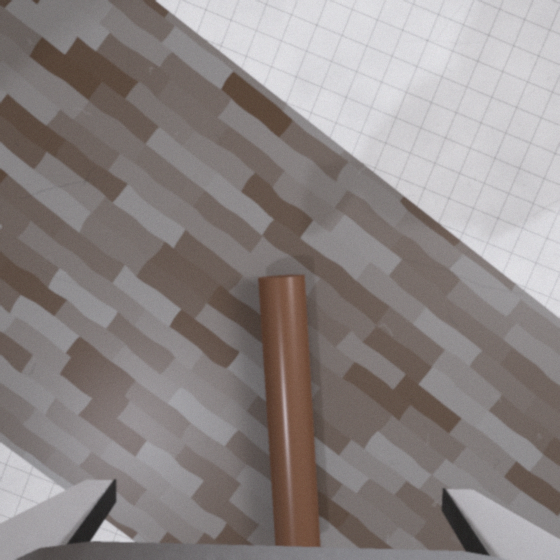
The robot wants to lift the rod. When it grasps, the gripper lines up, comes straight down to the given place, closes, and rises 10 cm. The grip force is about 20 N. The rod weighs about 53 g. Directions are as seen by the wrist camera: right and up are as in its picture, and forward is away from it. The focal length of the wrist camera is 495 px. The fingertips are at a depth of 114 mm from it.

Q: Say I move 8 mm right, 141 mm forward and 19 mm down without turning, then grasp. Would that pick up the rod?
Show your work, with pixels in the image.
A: Open fingertips: [221, 411] and [367, 414]
Their height above the table: 5 mm
Way in: clear.
The fingers overlap it by 18 mm from their tips.
Width at the pads: 23 mm
Once gripped, the pads press on it about 5° from head-on.
Weight: about 53 g
Center of mass: [290, 416], 0 mm horizontally from the middle of where it's gripped
The pads can hold that.
Answer: Yes

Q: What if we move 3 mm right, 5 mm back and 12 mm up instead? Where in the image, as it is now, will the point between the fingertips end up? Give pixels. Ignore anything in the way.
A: [290, 452]
